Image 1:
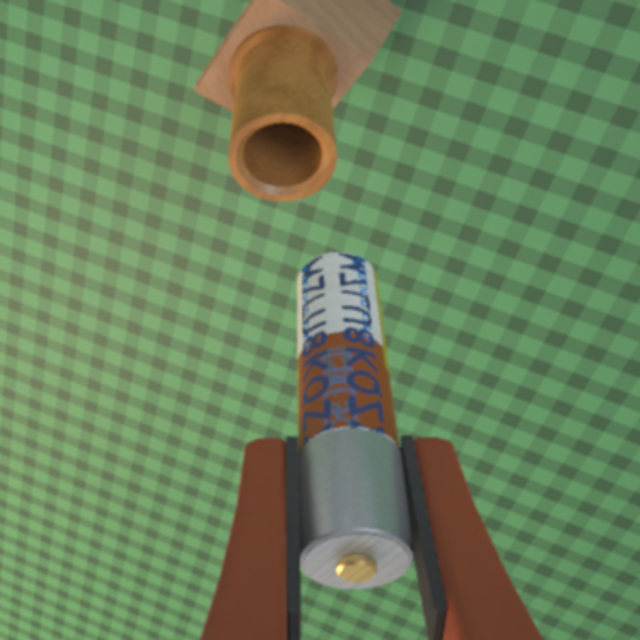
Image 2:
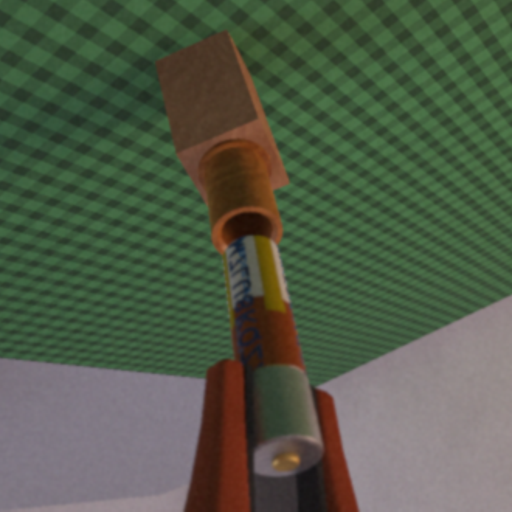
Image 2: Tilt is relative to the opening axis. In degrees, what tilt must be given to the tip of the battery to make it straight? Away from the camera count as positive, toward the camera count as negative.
+2.0°
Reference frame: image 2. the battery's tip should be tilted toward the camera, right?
no
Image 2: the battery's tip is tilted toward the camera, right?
yes
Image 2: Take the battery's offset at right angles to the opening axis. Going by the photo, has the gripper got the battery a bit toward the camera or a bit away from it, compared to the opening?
A bit toward the camera, 14 mm.
